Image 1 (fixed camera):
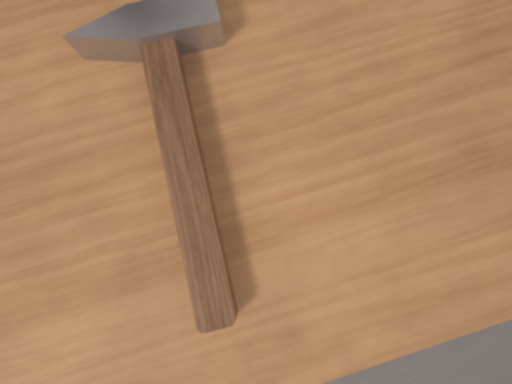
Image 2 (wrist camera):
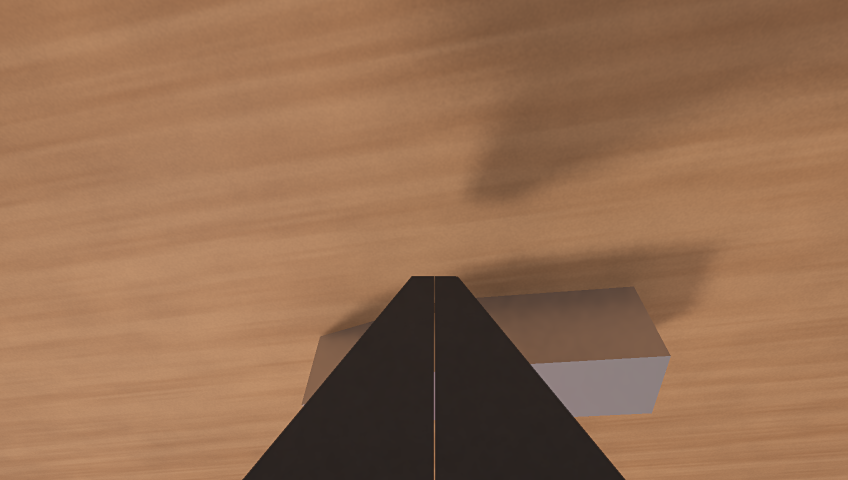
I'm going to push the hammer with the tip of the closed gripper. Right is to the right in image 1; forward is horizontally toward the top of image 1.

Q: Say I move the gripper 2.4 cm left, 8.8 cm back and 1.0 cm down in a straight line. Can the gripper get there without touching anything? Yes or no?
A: No
